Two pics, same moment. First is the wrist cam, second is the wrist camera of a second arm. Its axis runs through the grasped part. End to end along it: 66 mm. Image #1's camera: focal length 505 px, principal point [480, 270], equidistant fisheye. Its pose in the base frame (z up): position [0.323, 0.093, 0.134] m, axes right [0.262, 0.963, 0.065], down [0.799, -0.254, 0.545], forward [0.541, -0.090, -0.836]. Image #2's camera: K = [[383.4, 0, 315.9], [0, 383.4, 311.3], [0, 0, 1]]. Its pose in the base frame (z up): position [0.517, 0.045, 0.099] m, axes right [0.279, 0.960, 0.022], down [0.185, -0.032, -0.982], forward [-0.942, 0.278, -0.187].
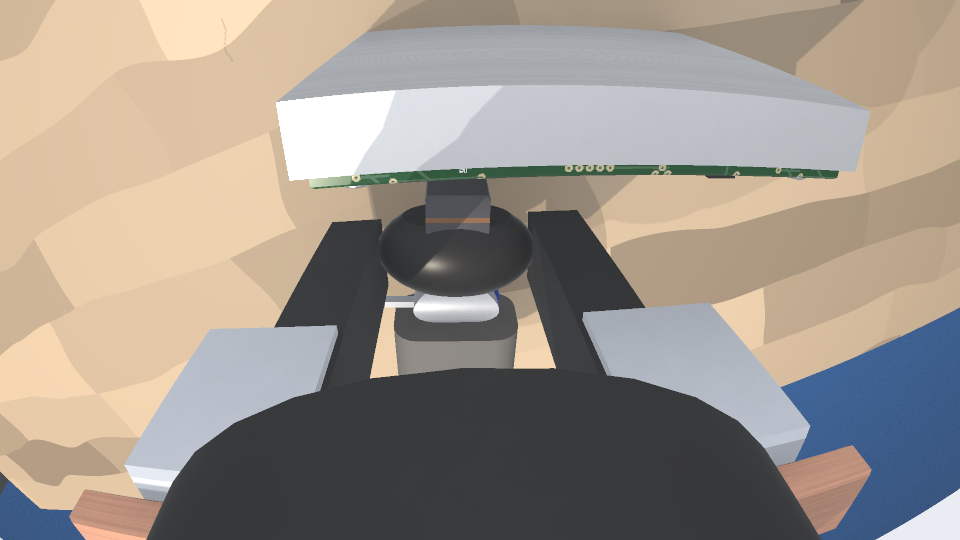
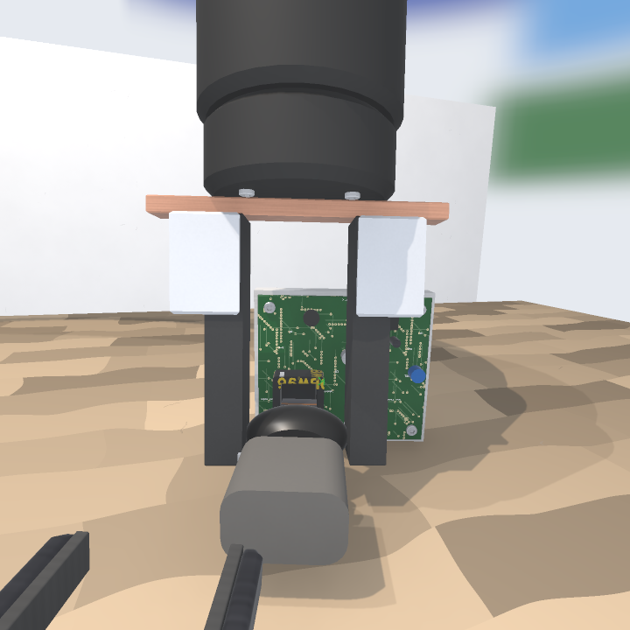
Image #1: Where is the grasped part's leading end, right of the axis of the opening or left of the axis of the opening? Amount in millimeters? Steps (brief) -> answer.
Tip at [457, 183], opening at [452, 137]
Gap along the axis ≈ 11.5 mm
Pushed straight in, it lands at [455, 136]
Its miss has a component of 3.1 px right
Scale that way ≈ 4.52 px/mm
Offset = 3.1 / 4.52 = 0.7 mm
=> 0.7 mm right
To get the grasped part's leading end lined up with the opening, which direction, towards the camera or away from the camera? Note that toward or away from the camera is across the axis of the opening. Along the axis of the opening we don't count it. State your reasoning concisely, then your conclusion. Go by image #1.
Image #1: tip at [457, 183], opening at [452, 137]
Image #2: tip at [299, 414], opening at [298, 401]
Let g be the gap along the axis, d the offset away from image #1's camera, and s the offset to the right in image #1
s ≈ 0.7 mm
In image #1 it looks 10.7 mm out along the axis: 0.95 g - 0.31 d = 10.7
In image #2 it looks 5.4 mm out along the axis: 0.41 g + 0.91 d - 0.01 s = 5.4
Solving: g = 11.5 mm, d = 0.8 mm
=> towards
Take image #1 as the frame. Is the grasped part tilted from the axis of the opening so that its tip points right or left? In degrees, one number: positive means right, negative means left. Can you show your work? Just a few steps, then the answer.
Tip at [457, 183]
50 mm back along its center line: [455, 346]
If it were straight, that would be at [464, 346]
The difference has a component of 9.4 px left
At about 3.5 px/mm, that's 9.4 / 3.5 = 2.7 mm
Its back end leans asin(2.7 / 50) = 3° that way, so its tip points right
=> 3
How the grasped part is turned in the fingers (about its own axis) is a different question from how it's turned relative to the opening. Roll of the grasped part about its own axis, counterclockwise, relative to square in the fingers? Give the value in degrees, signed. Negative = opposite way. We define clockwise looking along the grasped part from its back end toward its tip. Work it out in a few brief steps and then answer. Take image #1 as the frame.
Across its tip, its midline runs from [427, 183] to [486, 183]
Square in the fingers, that would run from [427, 183] to [486, 183]
So it's rolled about 0°
=> 0
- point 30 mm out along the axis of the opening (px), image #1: [457, 253]
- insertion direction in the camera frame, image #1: [-0.02, -0.84, -0.55]
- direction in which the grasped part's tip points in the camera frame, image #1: [0.04, -0.84, -0.54]
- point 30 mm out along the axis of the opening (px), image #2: [297, 434]
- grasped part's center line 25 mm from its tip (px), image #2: [295, 445]
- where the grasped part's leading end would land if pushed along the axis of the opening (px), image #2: [299, 402]
